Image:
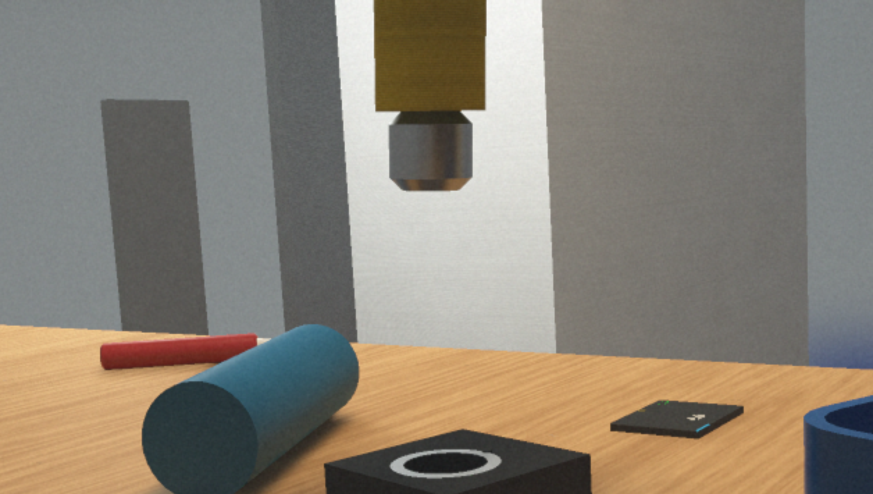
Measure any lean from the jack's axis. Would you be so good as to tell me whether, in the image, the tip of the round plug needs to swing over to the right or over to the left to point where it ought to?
It needs to swing 2.9° over to the right.

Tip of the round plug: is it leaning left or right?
Left.

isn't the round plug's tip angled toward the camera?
no

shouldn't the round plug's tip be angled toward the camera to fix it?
yes

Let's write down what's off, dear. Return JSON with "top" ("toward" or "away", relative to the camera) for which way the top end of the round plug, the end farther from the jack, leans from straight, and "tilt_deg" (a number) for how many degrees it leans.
{"top": "toward", "tilt_deg": 2.5}
